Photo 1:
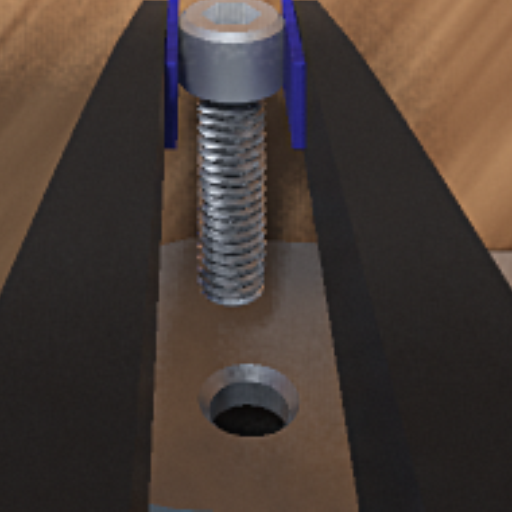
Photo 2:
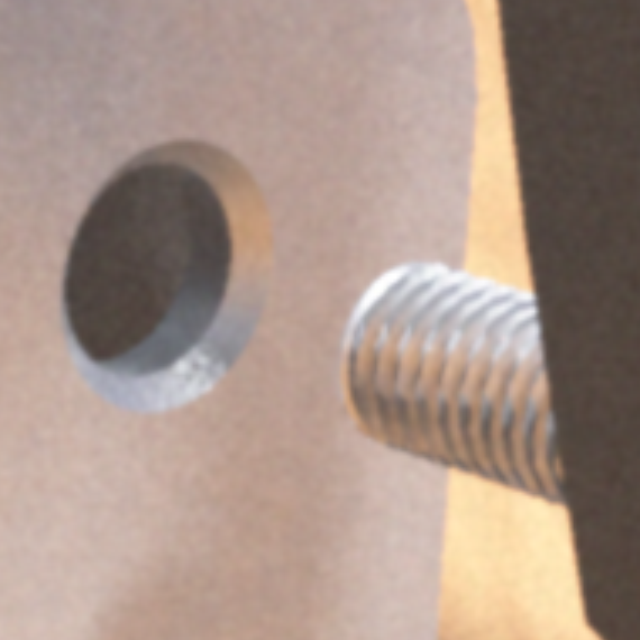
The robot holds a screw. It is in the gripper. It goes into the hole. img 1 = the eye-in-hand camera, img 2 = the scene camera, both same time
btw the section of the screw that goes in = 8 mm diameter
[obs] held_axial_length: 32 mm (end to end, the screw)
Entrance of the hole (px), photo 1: (249, 399)
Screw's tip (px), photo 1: (231, 286)
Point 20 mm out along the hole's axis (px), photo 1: (249, 226)
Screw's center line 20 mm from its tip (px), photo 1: (231, 114)
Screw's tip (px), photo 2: (403, 352)
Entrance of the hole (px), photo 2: (167, 276)
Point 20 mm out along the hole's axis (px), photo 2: (489, 382)
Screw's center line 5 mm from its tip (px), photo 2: (486, 379)
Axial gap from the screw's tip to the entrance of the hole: 13 mm
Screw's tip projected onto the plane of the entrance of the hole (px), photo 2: (204, 287)
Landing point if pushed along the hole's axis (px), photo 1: (231, 393)
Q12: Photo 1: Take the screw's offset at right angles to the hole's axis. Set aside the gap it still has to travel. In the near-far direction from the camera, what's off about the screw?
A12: It's too far from the camera.
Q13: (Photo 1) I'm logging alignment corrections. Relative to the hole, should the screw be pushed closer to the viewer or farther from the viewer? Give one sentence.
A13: It should be pushed closer to the viewer.
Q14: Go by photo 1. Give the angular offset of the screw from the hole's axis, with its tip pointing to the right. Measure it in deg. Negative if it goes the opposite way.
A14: 0
